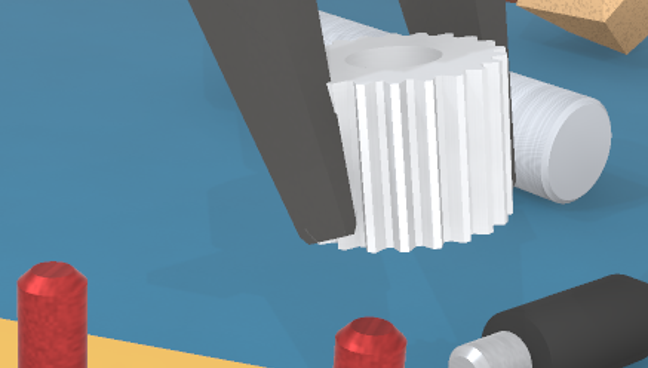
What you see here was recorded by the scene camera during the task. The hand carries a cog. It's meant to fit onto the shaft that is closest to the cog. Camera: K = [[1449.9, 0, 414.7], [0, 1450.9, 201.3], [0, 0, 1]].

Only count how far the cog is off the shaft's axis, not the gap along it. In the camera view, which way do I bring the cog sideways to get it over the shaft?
To the left

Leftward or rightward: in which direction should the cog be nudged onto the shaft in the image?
Leftward

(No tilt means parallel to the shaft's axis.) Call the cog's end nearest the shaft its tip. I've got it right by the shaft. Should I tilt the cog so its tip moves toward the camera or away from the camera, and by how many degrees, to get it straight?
Tip away from the camera, 2°

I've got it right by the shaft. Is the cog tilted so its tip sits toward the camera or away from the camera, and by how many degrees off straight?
Tip toward the camera, 2°

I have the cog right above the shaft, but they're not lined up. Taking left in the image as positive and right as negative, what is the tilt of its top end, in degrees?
8°

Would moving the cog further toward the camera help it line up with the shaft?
Yes
